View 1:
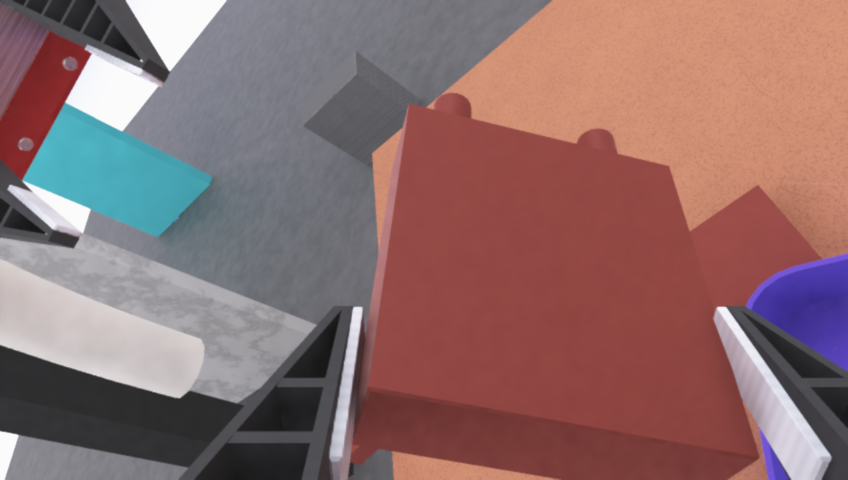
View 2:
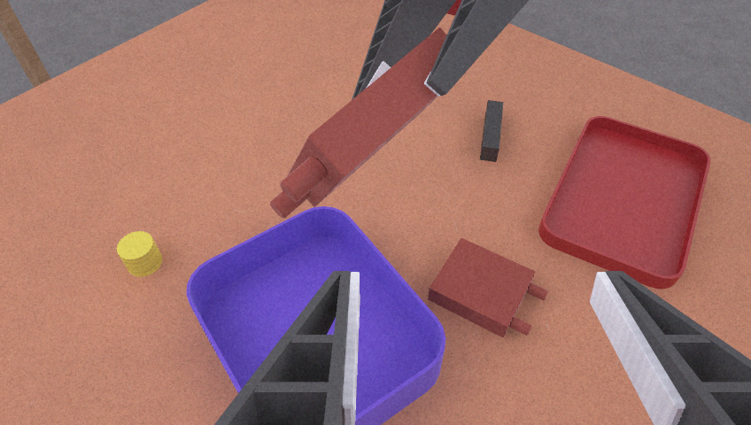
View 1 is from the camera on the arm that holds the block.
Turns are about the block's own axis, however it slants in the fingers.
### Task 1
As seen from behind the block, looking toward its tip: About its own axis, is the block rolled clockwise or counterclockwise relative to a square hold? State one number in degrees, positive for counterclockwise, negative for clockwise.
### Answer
-13
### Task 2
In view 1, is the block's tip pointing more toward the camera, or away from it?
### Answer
Away
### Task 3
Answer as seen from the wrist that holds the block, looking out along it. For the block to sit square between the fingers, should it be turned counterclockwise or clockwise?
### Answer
Counterclockwise
